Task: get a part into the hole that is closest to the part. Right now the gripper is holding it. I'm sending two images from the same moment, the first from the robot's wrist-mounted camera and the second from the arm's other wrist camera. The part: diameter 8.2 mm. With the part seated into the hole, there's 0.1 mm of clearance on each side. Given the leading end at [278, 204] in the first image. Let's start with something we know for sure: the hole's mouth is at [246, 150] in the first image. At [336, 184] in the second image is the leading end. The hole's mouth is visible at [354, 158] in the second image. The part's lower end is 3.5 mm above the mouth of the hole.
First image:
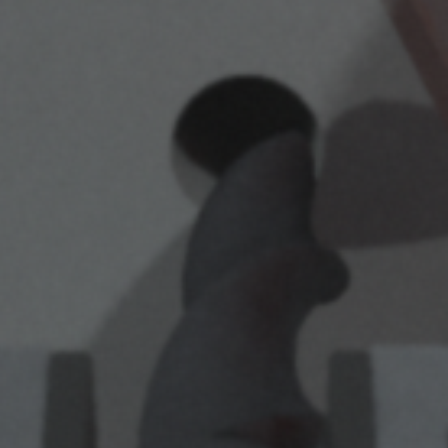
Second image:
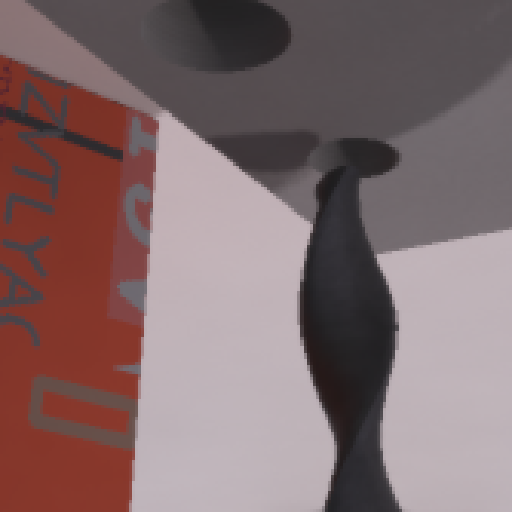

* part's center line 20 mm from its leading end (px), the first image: [257, 331]
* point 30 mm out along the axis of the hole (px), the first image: [250, 343]
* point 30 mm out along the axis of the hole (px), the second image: [361, 508]
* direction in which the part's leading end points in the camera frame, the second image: [-0.07, -0.82, 0.57]
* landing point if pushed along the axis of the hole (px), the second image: [336, 149]
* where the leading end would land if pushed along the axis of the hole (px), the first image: [276, 186]
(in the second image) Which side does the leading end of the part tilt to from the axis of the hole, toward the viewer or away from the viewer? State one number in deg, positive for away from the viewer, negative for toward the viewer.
-1
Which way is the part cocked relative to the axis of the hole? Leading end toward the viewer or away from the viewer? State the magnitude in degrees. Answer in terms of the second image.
1° toward
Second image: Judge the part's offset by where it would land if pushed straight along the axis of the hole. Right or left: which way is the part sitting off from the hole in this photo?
left
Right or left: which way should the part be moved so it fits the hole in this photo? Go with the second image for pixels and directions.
right
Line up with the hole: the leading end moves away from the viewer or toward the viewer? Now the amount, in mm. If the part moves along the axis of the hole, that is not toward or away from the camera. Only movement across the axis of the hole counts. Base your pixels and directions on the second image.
2.0 mm away
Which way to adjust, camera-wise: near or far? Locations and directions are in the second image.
Far.
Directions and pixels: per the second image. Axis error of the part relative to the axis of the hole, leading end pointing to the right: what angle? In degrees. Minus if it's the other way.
-4
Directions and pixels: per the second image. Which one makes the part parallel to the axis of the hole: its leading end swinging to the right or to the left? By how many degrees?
4° right
